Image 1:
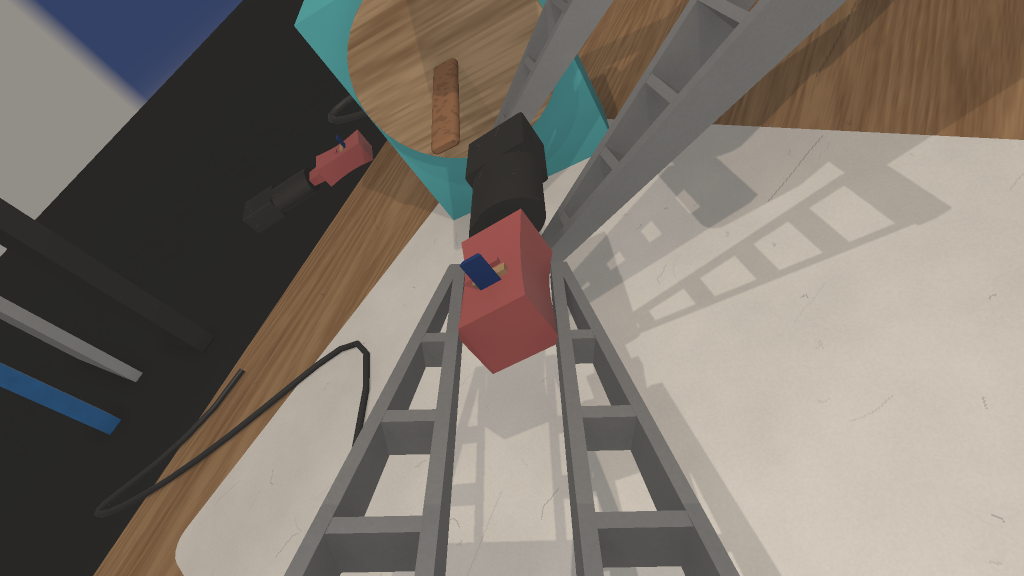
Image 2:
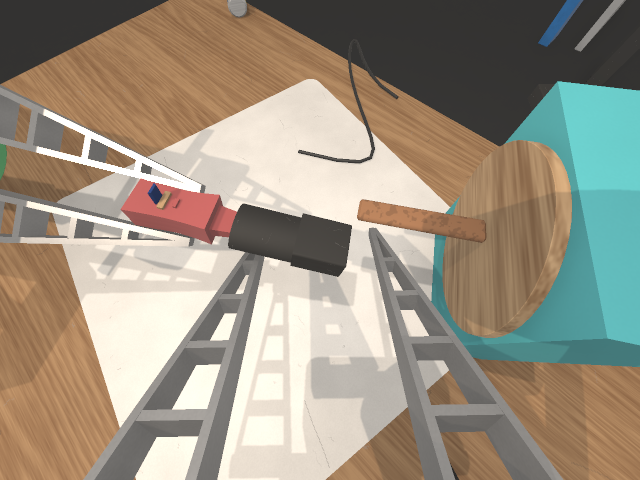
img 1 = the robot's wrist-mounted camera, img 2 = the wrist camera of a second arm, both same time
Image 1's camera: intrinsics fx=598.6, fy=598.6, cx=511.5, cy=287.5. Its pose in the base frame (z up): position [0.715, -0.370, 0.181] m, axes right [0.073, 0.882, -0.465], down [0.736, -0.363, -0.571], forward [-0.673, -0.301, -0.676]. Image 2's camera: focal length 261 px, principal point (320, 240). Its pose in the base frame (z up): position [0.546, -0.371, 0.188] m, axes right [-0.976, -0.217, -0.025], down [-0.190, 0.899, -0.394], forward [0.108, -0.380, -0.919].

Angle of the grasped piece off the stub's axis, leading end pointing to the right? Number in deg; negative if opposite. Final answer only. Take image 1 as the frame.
+3
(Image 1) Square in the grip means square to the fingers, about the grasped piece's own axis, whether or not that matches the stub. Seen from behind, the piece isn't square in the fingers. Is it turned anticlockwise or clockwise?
anticlockwise
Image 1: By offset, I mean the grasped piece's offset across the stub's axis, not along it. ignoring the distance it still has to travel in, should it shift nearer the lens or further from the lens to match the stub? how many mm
further from the lens, 1 mm
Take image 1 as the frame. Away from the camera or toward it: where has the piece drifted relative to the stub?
Toward it
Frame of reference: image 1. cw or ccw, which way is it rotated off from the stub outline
ccw
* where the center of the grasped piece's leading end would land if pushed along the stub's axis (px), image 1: (505, 141)
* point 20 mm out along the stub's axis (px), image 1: (445, 183)
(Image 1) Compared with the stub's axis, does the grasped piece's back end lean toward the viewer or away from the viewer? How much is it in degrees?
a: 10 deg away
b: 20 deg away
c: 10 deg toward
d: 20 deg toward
c
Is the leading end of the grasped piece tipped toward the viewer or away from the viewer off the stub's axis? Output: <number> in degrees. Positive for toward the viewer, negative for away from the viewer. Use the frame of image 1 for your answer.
-10
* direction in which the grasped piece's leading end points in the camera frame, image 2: [0.97, 0.23, 0.07]
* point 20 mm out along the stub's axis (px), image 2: (315, 201)
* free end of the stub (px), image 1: (445, 146)
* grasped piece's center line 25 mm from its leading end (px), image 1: (506, 181)
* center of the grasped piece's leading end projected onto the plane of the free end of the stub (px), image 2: (349, 252)
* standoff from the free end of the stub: 2 mm
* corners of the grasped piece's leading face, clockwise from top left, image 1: (467, 144), (521, 110), (545, 146), (492, 178)
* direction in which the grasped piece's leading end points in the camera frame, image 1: [-0.01, -0.61, 0.79]
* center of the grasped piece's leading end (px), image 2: (345, 251)
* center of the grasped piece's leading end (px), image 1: (506, 145)
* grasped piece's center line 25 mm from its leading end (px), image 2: (292, 238)
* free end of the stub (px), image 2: (358, 209)
